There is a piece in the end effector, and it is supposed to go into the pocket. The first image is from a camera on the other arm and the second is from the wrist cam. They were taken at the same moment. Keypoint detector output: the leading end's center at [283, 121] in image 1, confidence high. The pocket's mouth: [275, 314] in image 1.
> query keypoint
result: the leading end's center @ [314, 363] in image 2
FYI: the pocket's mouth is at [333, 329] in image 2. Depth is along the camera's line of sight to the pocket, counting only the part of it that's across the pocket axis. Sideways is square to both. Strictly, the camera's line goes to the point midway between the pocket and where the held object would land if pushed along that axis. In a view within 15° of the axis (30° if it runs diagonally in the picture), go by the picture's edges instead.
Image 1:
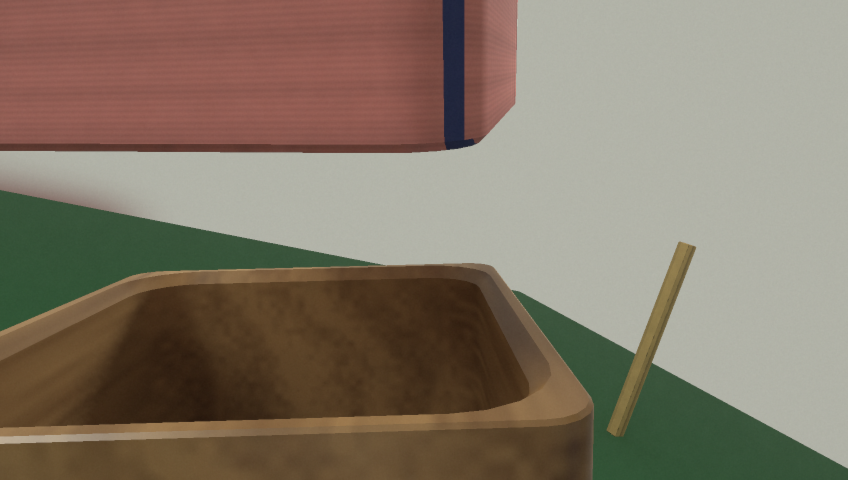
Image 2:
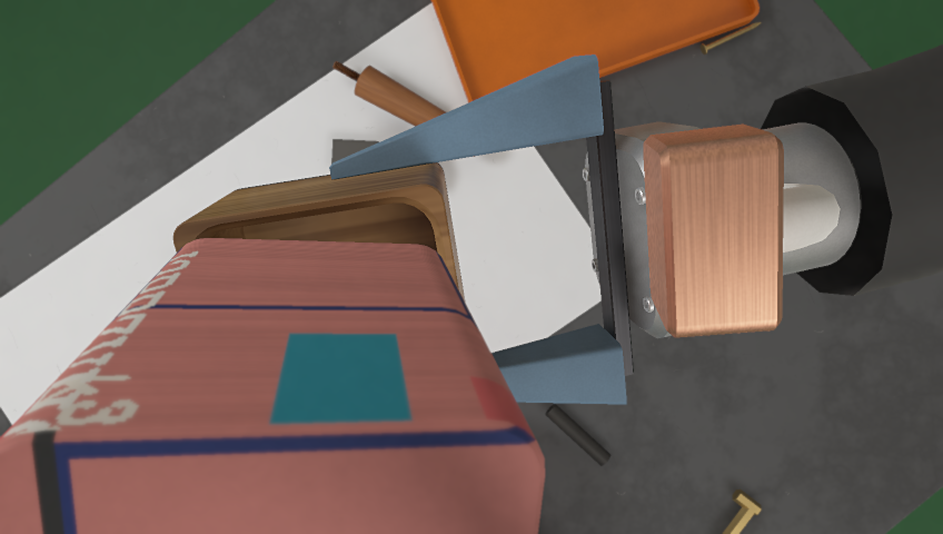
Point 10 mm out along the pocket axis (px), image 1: [271, 241]
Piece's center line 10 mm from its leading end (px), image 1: [275, 40]
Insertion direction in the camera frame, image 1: [0.02, 0.99, 0.14]
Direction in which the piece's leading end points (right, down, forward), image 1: [0.02, 0.96, 0.28]
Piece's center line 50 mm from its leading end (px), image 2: [298, 504]
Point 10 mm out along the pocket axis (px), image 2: [326, 345]
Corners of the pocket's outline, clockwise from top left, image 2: [187, 237], [427, 199], [464, 412], [249, 445]
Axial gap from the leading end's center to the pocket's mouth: 26 mm
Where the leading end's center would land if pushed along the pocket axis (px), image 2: [333, 319]
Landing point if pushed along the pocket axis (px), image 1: [294, 314]

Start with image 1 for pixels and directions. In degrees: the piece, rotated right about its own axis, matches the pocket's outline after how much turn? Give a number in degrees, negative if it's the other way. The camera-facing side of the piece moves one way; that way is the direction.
13

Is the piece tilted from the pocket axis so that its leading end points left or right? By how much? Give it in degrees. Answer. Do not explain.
Right, 2°

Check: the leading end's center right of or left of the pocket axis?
Right

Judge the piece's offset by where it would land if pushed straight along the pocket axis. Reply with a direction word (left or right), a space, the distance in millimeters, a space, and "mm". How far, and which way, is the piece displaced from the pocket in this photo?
right 2 mm

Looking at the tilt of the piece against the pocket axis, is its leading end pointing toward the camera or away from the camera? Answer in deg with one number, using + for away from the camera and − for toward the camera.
8

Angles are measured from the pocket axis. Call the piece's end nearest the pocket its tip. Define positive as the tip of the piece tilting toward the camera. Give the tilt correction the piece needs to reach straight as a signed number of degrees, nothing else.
8

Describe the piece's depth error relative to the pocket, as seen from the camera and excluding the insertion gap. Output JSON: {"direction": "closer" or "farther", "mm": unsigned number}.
{"direction": "closer", "mm": 1}

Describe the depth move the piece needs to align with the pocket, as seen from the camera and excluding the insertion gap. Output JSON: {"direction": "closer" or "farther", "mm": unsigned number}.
{"direction": "farther", "mm": 1}

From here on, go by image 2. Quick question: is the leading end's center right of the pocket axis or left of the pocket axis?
Left

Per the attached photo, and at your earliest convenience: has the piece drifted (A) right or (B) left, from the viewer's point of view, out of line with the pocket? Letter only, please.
B
